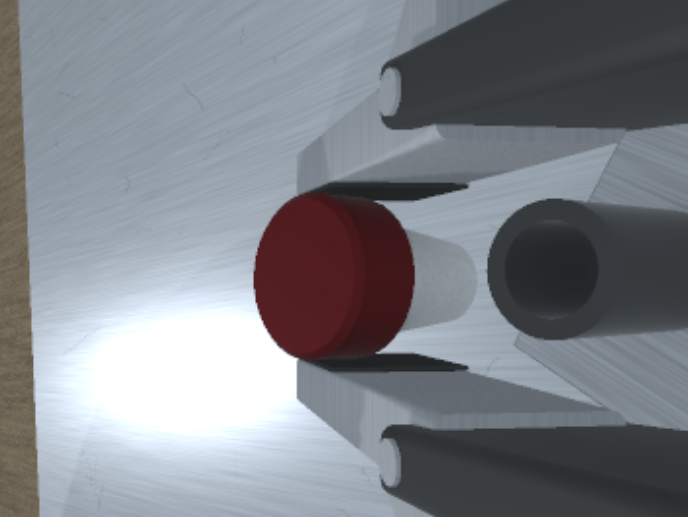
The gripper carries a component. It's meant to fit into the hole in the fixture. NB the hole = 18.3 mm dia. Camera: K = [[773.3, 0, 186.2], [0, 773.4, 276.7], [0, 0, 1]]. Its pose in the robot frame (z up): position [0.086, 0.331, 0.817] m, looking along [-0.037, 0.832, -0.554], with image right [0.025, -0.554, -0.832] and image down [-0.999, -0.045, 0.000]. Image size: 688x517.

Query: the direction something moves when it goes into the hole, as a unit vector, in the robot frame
[0.00, 0.00, -1.00]

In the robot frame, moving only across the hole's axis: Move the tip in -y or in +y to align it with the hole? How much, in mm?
-y, 1.1 mm

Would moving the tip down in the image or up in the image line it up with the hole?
Up

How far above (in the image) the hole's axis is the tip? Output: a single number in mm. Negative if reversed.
-2.2

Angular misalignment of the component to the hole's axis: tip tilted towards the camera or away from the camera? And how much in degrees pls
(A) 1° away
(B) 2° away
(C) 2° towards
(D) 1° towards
C

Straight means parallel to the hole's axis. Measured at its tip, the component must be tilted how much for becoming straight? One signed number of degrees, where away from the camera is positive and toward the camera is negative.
+2°

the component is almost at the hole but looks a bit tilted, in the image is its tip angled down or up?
its tip is angled down.

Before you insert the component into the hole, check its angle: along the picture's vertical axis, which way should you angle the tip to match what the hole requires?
Up

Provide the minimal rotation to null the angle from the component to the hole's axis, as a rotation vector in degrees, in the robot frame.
[2, -2, 0]

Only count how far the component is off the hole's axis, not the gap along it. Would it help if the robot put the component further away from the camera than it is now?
No

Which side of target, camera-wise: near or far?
Far.

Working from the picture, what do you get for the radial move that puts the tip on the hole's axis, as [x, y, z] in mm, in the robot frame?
[2.2, -1.1, 0.0]

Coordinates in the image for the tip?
[442, 281]

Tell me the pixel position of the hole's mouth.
[549, 269]

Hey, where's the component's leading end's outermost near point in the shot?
[477, 282]

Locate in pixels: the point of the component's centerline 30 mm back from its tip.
[303, 276]

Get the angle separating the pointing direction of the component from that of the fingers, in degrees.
65°

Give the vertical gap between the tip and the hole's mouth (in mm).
28.7 mm

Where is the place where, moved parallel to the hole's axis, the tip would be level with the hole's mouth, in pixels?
[542, 281]

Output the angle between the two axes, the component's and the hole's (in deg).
3°
